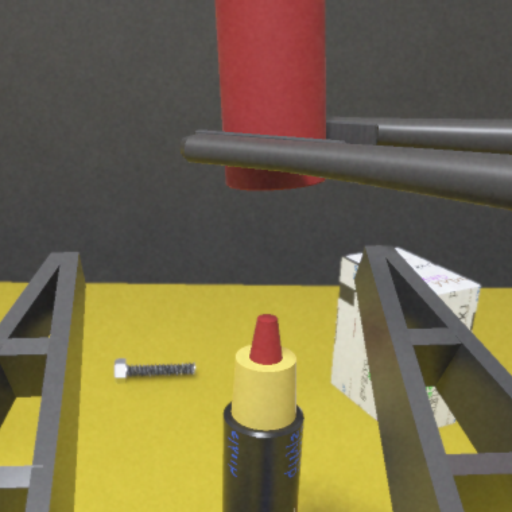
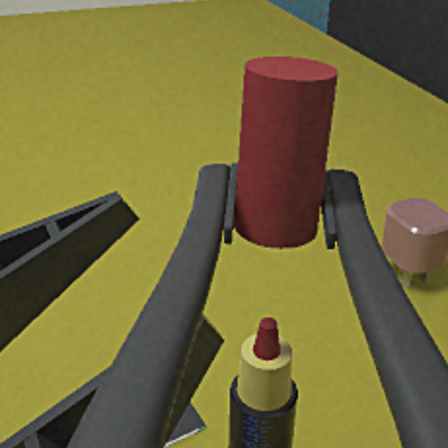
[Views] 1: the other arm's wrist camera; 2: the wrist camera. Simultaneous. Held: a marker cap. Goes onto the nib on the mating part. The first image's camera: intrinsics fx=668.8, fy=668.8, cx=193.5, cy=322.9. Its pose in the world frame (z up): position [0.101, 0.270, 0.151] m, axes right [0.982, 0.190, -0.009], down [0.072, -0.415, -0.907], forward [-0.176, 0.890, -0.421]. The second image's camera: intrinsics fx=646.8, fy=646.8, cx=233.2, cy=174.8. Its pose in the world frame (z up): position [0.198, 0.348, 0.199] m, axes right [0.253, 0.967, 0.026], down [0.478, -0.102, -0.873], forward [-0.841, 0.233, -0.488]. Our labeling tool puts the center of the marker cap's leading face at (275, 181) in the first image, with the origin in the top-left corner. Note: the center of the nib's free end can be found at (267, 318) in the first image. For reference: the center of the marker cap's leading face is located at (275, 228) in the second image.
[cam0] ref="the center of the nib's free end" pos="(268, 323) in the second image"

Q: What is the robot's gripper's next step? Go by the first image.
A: Tilt the marker cap's top 4 degrees right and 4 degrees to the near side, pivoting on its bottom. Then guide it straight on.
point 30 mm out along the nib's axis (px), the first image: (274, 160)
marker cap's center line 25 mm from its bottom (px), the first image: (270, 26)
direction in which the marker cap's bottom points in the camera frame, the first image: [0.08, 0.93, 0.35]
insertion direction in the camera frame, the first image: [0.01, 0.91, 0.42]
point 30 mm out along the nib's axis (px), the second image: (276, 212)
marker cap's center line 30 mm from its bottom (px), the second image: (289, 88)
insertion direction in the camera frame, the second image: [-0.03, 0.87, 0.49]
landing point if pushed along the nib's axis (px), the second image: (268, 324)
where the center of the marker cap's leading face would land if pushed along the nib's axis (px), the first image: (269, 318)
